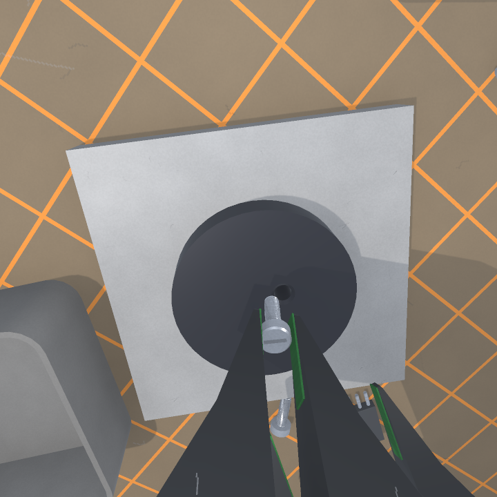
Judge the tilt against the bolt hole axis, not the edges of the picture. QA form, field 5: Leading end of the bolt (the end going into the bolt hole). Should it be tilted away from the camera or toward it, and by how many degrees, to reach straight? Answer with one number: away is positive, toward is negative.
2°
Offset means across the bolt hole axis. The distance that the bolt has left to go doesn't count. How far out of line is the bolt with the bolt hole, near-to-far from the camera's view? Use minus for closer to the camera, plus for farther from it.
-2.3 mm
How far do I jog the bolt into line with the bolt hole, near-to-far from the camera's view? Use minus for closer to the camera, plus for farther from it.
+2.3 mm
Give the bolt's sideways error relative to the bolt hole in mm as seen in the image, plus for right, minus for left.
-5.5 mm
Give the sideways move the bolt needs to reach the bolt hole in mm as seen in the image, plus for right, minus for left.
+5.5 mm
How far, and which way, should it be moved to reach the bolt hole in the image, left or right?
5.5 mm right
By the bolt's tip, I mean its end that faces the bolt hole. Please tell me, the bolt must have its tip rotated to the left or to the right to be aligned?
To the left.
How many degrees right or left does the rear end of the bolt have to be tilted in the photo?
5° right.
